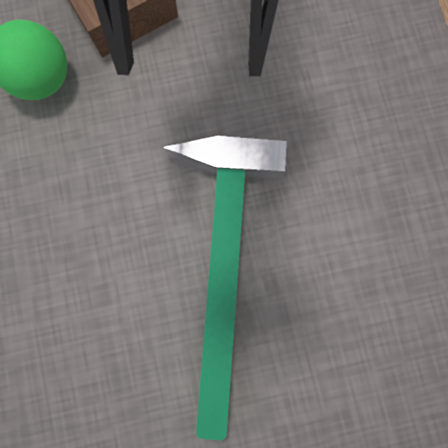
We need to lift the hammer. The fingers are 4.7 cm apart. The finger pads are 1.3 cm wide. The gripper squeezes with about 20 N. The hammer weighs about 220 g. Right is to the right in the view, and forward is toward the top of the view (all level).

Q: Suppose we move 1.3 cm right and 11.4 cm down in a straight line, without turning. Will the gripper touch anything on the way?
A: Yes.
